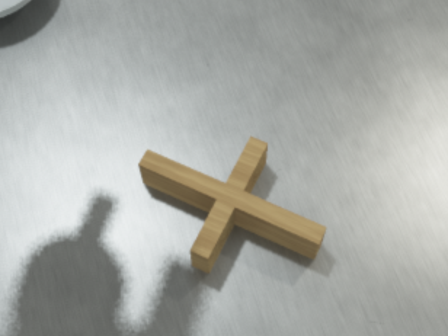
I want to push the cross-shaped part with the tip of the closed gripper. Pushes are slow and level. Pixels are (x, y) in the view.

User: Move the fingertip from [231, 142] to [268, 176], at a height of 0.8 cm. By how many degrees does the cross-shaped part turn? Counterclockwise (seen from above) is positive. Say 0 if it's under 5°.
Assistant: -24
